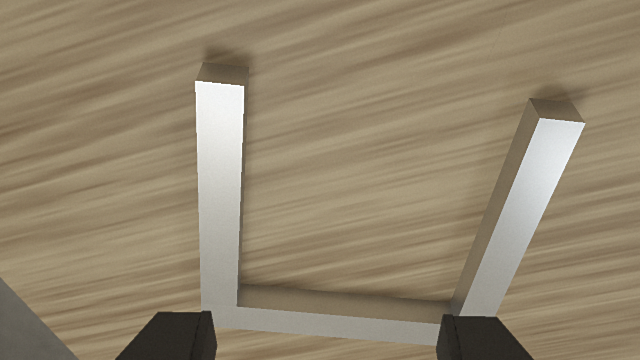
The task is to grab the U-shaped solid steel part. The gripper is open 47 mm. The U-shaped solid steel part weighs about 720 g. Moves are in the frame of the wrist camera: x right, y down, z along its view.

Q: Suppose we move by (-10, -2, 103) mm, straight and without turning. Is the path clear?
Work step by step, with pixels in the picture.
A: Path of the gripper's tip: (326, 329) to (296, 255)
Height above the table: 115 mm to 33 mm
Nothing is in the way.
Answer: Yes.
